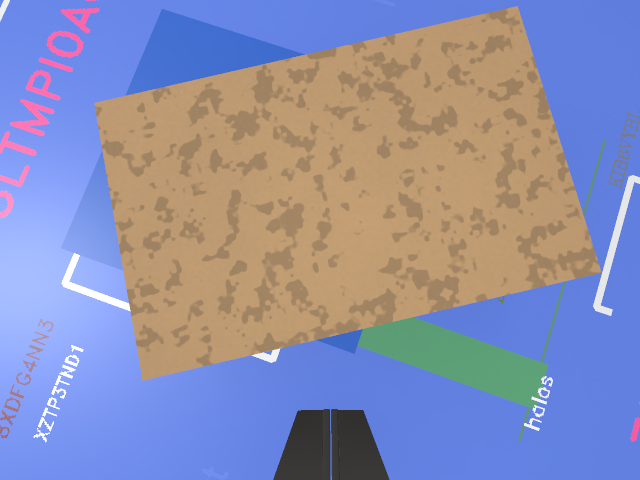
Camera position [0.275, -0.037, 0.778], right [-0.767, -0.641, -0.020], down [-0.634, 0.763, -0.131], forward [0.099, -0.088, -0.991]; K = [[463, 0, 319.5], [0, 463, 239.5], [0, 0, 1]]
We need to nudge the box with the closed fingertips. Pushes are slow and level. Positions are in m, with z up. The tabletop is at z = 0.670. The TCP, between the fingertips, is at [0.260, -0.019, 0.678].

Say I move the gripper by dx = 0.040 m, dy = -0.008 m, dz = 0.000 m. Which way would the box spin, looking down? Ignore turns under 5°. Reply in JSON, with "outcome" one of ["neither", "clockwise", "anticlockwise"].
{"outcome": "clockwise"}

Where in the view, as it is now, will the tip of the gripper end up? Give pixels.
[212, 264]

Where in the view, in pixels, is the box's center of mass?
[336, 207]
